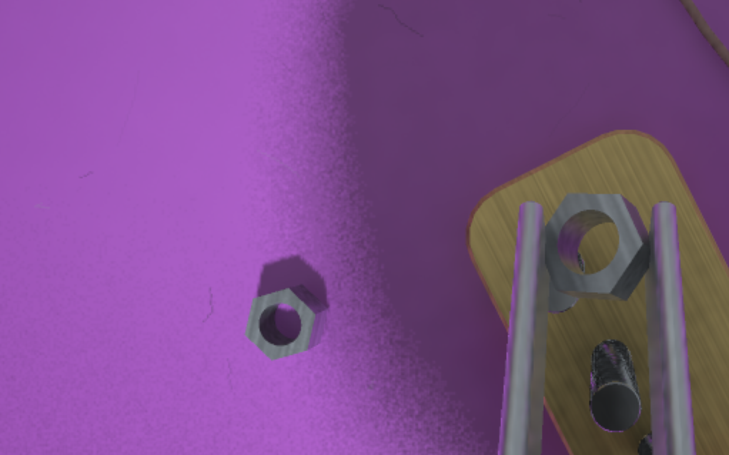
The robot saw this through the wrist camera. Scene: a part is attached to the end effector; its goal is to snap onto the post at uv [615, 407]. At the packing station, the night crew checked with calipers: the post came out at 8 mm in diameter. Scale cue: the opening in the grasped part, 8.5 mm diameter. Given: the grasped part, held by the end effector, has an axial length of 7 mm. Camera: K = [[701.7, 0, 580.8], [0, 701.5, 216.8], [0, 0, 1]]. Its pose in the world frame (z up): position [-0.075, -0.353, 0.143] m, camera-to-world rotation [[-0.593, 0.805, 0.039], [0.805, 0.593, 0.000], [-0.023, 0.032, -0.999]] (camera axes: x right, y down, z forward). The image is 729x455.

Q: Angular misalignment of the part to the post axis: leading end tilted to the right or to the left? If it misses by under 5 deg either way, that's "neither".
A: right
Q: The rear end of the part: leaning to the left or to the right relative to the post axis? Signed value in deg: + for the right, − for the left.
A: -21
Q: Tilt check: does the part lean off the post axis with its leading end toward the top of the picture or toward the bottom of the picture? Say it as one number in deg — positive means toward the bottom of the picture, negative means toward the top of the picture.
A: +16
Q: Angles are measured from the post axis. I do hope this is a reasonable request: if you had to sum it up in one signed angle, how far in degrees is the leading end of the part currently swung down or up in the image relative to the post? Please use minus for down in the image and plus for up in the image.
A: -16°
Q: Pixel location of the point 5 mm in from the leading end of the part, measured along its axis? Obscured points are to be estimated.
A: (592, 244)
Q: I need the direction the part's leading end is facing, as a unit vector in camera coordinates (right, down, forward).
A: [0.38, 0.25, 0.89]
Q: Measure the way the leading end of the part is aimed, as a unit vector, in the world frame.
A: [0.01, 0.46, -0.89]
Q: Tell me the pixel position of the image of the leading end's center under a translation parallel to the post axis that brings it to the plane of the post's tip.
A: (605, 247)
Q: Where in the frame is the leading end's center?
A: (606, 252)
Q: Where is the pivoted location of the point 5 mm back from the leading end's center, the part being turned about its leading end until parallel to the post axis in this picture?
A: (607, 256)
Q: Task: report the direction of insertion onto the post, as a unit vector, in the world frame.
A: [0.00, 0.00, -1.00]
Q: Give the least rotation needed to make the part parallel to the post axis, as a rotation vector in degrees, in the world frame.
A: [-27, 1, 0]
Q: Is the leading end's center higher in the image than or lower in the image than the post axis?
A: higher
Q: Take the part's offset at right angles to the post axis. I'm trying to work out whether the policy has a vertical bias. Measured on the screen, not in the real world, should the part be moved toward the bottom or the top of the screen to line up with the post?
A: Bottom
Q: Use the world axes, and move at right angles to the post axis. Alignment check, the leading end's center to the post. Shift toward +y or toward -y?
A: +y
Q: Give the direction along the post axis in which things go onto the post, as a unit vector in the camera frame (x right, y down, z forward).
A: [0.02, -0.03, 1.00]
